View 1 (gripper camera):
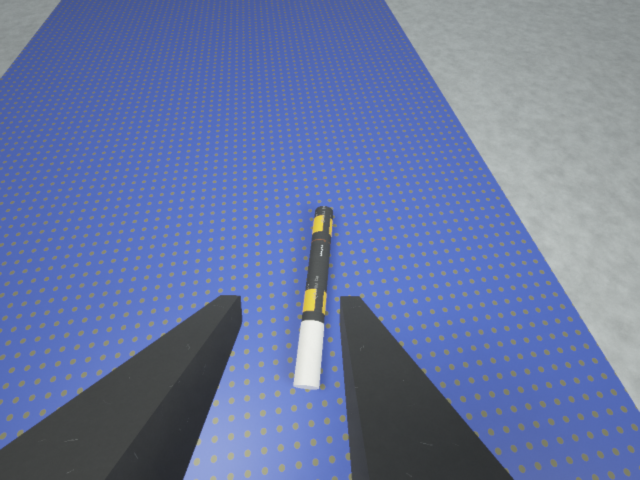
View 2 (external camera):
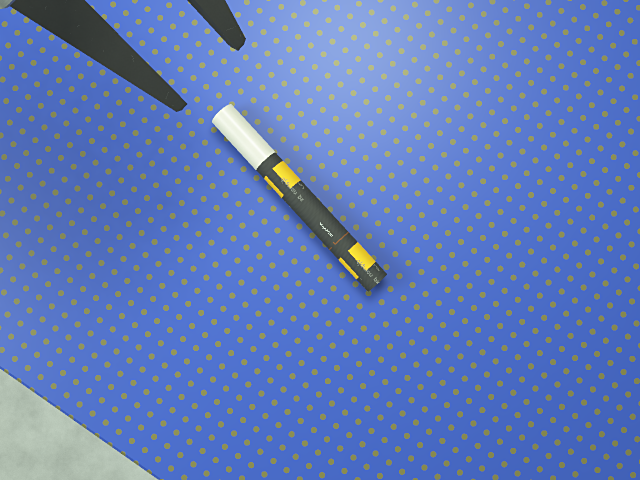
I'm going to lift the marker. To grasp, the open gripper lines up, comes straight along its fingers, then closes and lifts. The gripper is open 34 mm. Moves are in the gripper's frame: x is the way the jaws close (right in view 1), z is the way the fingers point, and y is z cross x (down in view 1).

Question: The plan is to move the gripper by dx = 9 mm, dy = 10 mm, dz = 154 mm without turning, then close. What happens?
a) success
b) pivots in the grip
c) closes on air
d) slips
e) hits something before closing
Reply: a

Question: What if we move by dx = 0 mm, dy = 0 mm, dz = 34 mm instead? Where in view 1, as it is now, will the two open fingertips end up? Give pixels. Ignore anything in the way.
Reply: [260, 270] and [335, 270]

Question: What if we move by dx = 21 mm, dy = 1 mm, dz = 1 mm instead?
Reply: [303, 310] and [401, 311]
